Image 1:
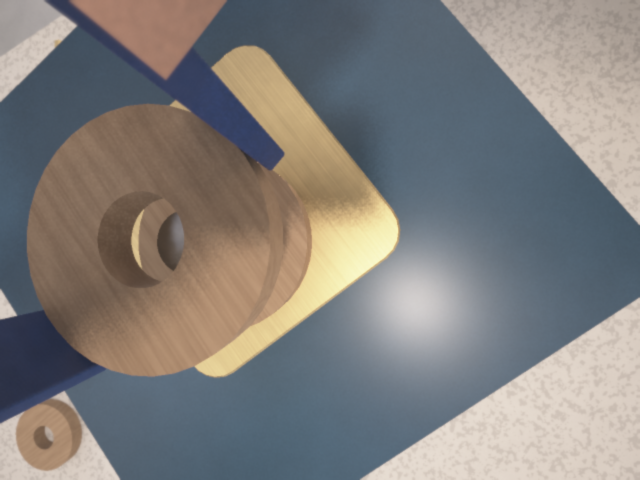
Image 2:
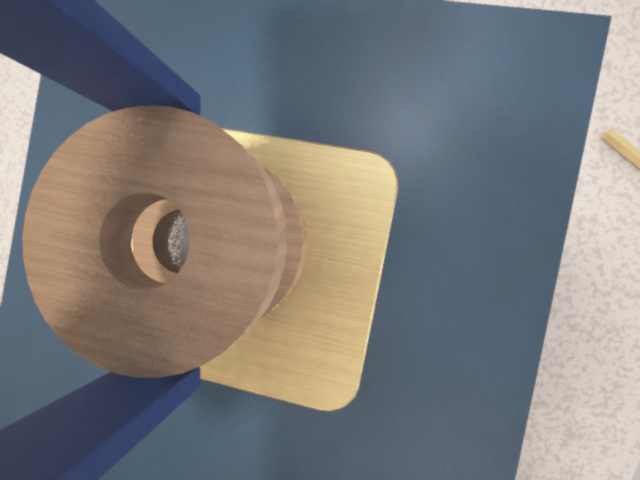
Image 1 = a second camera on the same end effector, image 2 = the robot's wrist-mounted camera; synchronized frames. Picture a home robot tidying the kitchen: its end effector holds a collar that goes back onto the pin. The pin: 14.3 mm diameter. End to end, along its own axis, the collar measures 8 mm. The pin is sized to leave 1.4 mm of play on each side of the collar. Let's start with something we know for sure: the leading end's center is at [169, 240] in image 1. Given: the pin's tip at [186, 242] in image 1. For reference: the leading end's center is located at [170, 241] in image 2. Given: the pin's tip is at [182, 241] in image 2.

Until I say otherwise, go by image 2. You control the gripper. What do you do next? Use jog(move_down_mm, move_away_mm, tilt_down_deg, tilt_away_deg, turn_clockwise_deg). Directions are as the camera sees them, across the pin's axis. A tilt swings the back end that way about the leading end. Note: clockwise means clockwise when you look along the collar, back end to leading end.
jog(0.1, 0.7, 0, 1, 0)
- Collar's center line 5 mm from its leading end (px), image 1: [151, 239]
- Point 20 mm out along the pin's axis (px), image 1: [111, 242]
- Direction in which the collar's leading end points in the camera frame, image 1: [0.16, 0.01, 0.99]
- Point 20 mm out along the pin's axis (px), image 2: [108, 241]
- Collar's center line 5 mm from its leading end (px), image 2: [154, 240]
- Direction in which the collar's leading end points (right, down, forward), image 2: [0.11, 0.01, 0.99]
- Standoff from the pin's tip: 5.3 mm
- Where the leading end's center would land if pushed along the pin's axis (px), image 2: [185, 241]
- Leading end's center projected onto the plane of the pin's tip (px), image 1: [184, 240]
